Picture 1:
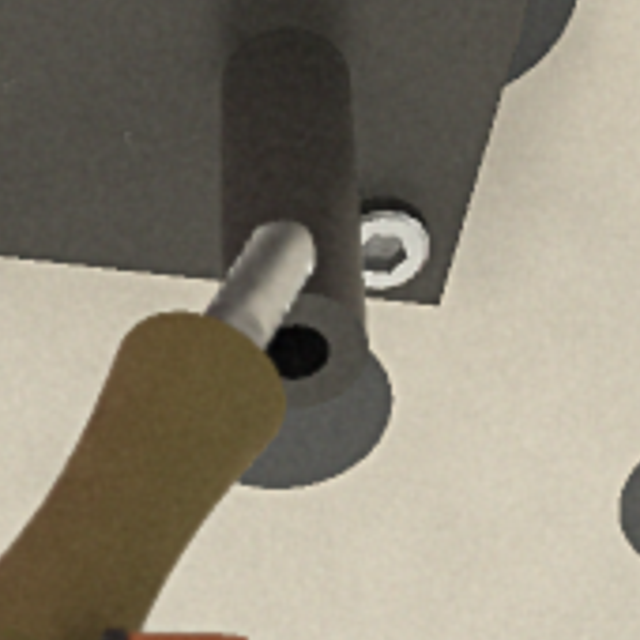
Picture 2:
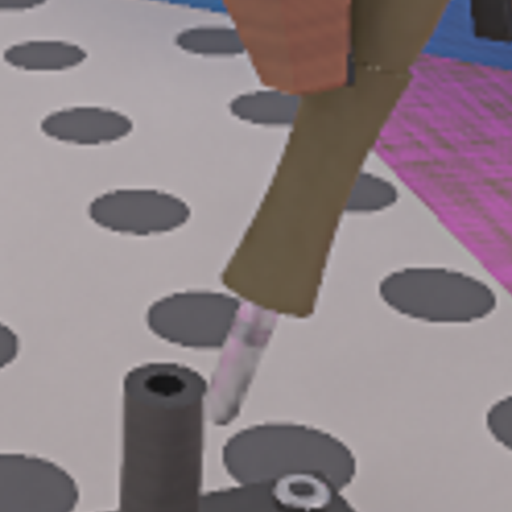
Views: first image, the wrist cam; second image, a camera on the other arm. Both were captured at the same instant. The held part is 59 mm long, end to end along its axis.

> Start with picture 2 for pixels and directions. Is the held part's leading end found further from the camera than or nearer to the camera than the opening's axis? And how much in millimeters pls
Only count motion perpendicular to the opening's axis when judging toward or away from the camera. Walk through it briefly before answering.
Picture 2: tip at (215, 419), opening at (165, 384)
Picture 1: tip at (290, 239), opening at (294, 352)
Let g be the gap along the axis, d the offset away from picture 2's camera, and s the offset to the right in picture 2
s ≈ 5.2 mm
In picture 2 it looks -3.2 mm out along the axis: 0.84 g + 0.54 d - 0.01 s = -3.2
In picture 1 it looks 0.0 mm across the axis (right is positive): -0.61 d - 0.79 s = 0.0
Solving: g = 0.6 mm, d = -6.7 mm
Answer: nearer, 6.7 mm
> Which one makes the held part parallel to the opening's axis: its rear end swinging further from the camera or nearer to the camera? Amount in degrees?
nearer, 12°
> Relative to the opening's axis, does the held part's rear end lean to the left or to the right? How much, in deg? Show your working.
Tip at (215, 419)
30 mm back along its center line: (329, 142)
If it were straight, that would be at (231, 144)
The difference has a component of 100.2 px to the right
At about 11.03 px/mm, that's 100.2 / 11.03 = 9.1 mm
Its rear end leans asin(9.1 / 30) = 18° that way, so its tip points to the left
Answer: right, 18°
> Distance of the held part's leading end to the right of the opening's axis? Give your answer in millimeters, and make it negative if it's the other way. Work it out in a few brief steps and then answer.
Tip at (215, 419), opening at (165, 384)
Gap along the axis ≈ 0.6 mm
Pushed straight in, it lands at (214, 424)
Its miss has a component of 51.6 px to the right
Scale that way ≈ 9.96 px/mm
Offset = 51.6 / 9.96 = 5.2 mm
Answer: 5.2
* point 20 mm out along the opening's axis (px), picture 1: (302, 589)
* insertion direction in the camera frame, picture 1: [0.08, -0.73, 0.67]
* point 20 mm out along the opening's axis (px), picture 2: (172, 212)
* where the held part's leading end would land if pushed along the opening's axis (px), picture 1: (290, 232)
